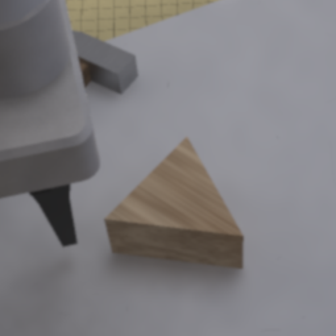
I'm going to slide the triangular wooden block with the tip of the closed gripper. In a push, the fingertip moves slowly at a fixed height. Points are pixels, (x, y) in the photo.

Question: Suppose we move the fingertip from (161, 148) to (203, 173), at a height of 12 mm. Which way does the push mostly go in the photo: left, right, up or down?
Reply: right

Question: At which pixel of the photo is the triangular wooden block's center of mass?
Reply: (180, 213)

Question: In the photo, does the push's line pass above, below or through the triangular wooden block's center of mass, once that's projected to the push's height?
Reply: Above it

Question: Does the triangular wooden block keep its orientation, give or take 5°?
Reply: No.
